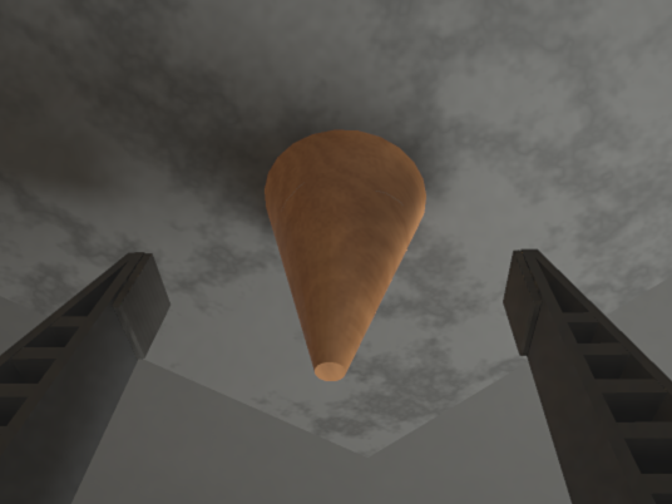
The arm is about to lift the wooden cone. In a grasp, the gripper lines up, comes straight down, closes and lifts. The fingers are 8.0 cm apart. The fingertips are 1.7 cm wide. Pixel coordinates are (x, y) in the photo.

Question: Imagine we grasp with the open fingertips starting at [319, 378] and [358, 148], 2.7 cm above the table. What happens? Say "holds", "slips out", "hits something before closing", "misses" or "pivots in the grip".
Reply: holds
